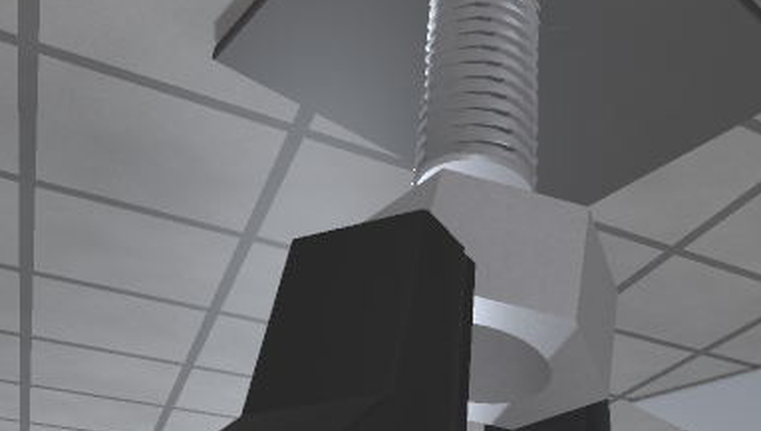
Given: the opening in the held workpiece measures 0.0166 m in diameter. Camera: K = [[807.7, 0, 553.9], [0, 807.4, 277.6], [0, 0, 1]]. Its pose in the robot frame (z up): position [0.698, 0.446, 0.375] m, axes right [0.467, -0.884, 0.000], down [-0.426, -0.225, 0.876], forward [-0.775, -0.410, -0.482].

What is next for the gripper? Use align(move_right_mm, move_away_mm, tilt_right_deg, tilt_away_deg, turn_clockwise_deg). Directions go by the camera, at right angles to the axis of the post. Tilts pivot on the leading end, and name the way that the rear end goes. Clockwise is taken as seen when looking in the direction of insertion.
align(-2.3, 7.3, 7, 6, 0)

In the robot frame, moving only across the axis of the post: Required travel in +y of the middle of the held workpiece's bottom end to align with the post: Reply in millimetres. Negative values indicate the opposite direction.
-1

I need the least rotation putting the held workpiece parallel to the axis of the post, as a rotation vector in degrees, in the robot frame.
[9, -3, 0]

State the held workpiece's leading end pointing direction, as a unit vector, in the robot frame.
[-0.05, -0.15, -0.99]

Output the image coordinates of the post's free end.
(474, 195)

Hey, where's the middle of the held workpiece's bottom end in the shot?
(491, 258)

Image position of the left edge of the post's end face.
(416, 191)

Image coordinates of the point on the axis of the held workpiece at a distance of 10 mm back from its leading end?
(475, 335)

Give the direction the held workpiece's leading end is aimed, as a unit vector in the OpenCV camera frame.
[0.11, -0.81, 0.57]

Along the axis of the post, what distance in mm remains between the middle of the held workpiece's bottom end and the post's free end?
13 mm

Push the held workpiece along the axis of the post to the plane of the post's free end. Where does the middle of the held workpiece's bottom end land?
(495, 160)
